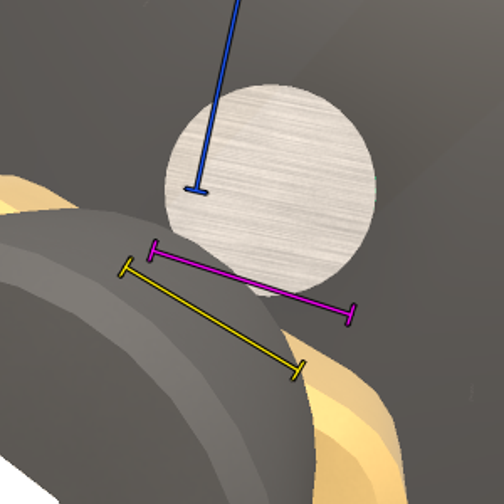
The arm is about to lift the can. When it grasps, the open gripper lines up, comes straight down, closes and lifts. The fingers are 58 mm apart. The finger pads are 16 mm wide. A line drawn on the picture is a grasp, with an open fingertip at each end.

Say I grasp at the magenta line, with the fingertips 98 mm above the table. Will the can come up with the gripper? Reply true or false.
false
